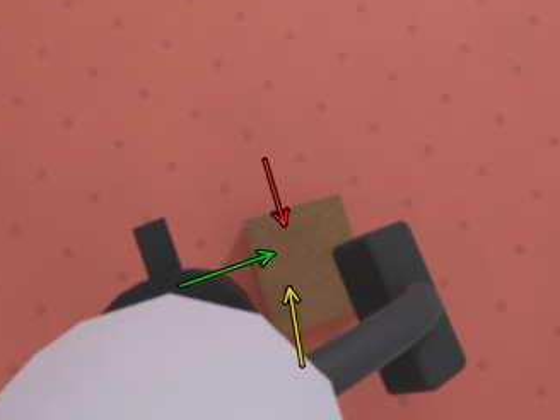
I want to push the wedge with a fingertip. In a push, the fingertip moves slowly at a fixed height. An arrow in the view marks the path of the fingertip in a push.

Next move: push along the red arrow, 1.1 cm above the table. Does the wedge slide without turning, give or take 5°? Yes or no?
Yes

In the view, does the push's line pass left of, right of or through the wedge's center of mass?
Through it

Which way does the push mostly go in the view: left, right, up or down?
down

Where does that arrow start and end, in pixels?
From [264, 159] to [284, 224]
